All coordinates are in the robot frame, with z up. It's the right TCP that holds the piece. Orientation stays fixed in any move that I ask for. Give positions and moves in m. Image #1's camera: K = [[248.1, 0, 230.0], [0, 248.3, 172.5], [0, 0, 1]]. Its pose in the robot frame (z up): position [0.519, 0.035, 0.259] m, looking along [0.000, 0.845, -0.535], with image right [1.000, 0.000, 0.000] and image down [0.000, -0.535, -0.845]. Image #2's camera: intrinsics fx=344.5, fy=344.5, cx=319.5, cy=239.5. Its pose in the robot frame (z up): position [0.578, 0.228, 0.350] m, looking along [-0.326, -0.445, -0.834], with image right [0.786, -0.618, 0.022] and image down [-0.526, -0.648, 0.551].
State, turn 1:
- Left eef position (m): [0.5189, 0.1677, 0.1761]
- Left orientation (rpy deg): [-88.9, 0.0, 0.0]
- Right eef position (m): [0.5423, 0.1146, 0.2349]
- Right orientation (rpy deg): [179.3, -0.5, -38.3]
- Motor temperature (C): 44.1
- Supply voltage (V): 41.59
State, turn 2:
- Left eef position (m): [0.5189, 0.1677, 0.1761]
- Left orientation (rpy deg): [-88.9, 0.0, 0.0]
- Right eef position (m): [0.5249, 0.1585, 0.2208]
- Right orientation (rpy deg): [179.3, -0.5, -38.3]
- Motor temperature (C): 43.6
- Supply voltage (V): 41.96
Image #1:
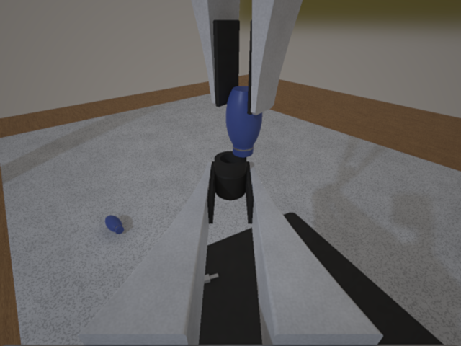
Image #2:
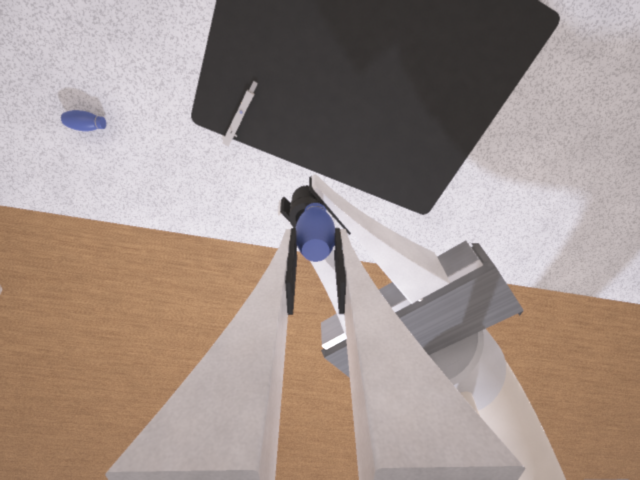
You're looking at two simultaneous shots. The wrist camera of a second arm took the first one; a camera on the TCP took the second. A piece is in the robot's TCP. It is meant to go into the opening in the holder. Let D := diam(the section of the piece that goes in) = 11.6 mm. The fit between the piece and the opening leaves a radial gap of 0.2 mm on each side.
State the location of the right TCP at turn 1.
[0.5423, 0.1146, 0.2349]
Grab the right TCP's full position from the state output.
[0.5249, 0.1585, 0.2208]
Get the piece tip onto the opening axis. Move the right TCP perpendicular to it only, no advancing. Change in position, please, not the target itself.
[-0.0069, -0.0011, 0.0000]
